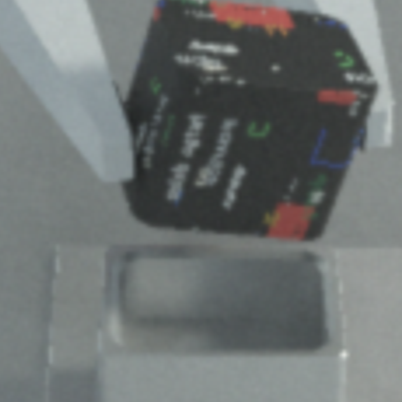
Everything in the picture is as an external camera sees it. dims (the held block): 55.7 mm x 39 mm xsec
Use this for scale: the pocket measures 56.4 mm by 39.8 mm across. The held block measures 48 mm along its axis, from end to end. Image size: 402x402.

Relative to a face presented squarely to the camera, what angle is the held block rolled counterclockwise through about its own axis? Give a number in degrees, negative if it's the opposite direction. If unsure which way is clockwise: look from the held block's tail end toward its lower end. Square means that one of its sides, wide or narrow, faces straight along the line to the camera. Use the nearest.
25
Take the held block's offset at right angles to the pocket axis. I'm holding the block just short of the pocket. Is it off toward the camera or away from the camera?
It's off away from the camera.
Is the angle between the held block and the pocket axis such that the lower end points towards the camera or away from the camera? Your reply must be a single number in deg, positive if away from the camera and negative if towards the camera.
-1
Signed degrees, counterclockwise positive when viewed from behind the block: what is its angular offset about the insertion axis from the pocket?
+13
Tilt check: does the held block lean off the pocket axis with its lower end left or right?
Left
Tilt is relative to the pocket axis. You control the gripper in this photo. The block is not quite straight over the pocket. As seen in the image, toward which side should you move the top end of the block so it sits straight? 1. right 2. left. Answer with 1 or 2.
2
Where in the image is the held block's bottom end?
(216, 190)
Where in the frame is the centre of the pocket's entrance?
(221, 298)
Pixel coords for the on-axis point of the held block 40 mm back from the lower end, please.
(258, 70)
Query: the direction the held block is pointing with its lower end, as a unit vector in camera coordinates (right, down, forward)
[-0.24, 0.82, 0.51]
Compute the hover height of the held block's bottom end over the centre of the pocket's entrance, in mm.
23.7 mm
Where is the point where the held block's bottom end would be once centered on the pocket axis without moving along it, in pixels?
(222, 228)
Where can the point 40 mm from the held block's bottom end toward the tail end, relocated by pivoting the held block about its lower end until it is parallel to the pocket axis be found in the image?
(217, 67)
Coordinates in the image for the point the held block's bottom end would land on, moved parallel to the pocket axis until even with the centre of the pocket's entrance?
(215, 259)
